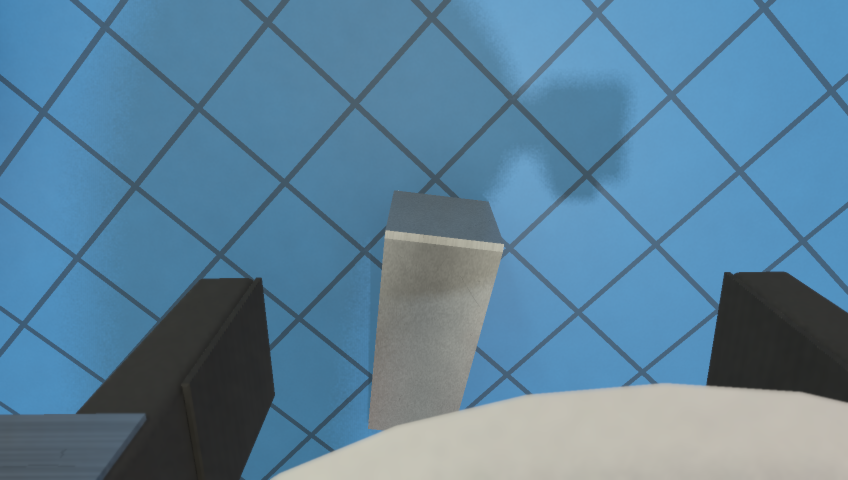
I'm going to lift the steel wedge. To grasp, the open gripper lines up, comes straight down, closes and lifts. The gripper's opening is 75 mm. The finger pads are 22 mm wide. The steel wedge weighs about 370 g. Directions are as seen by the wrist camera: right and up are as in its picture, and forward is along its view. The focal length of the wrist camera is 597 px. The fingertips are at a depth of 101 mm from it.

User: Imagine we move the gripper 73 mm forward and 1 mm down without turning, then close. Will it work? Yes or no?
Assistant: Yes

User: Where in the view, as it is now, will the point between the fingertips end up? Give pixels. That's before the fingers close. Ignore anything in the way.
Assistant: (462, 299)

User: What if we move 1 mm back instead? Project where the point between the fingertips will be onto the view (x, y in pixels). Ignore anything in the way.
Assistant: (491, 336)

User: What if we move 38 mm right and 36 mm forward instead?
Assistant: (638, 310)
